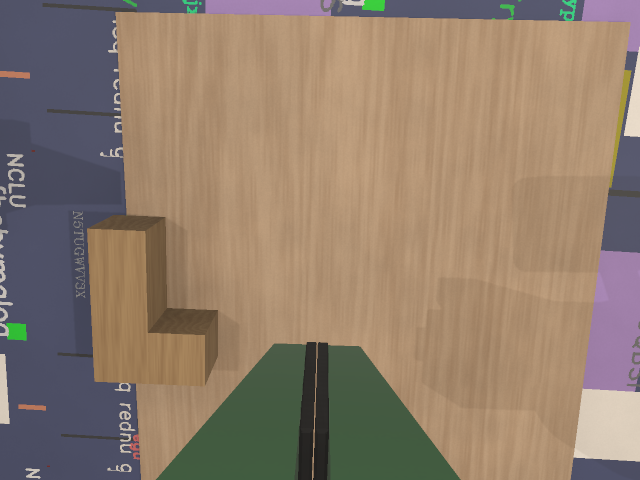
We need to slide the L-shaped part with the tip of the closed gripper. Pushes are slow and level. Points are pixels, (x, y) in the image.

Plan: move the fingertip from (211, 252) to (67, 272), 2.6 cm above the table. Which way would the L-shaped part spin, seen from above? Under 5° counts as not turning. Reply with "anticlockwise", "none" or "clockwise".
anticlockwise
